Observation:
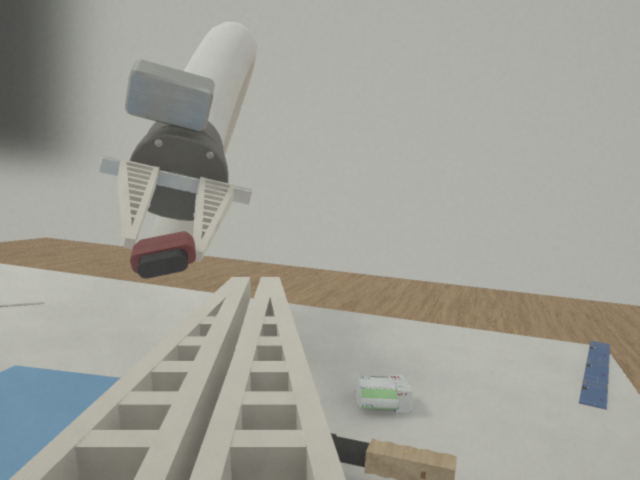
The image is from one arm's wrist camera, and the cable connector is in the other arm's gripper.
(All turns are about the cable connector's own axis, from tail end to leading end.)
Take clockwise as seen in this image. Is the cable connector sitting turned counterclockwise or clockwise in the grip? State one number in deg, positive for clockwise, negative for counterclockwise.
-23.6
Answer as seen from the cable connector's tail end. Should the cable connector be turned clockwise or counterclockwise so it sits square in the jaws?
Counterclockwise
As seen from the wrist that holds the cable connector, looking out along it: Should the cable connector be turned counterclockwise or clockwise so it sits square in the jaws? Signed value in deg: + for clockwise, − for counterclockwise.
-23.6
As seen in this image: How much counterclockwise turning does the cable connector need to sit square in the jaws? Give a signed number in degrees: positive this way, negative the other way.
-23.6
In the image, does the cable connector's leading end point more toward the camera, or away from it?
Toward
